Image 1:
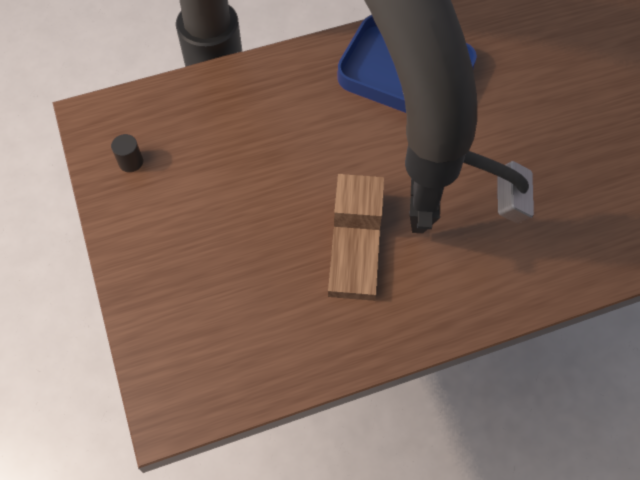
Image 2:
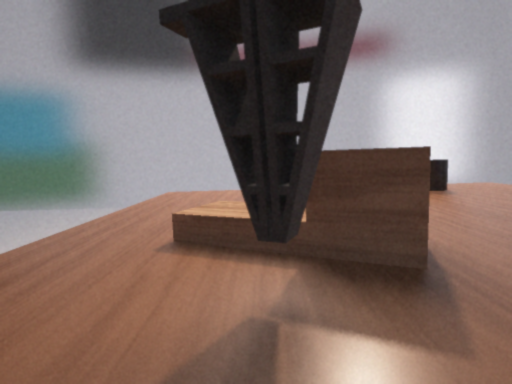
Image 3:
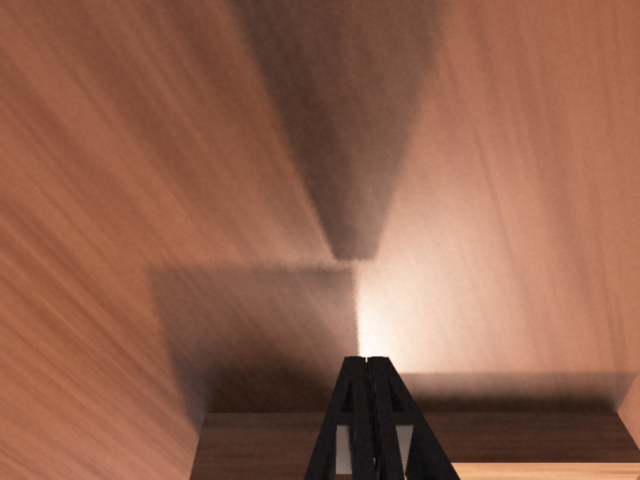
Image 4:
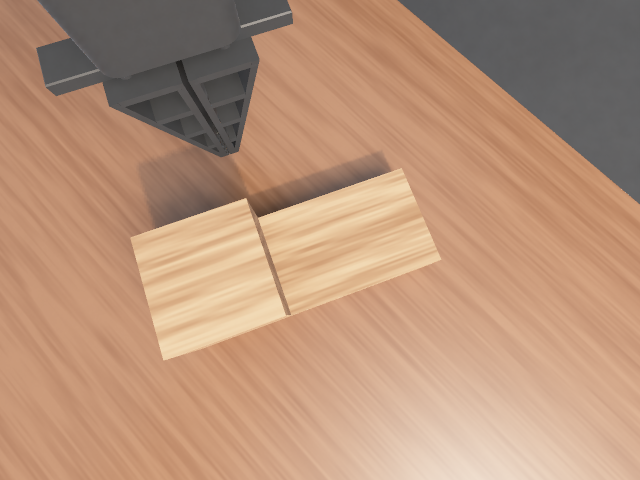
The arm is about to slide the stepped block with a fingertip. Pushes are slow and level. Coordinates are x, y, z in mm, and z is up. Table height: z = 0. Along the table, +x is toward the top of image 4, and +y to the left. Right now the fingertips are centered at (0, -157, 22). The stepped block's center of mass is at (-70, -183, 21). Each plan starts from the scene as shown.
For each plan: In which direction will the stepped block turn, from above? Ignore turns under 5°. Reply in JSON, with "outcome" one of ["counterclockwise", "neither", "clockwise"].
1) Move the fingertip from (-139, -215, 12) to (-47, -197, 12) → {"outcome": "counterclockwise"}
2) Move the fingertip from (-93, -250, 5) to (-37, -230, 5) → {"outcome": "counterclockwise"}
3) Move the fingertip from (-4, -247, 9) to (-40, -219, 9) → {"outcome": "clockwise"}
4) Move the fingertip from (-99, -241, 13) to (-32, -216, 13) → {"outcome": "counterclockwise"}
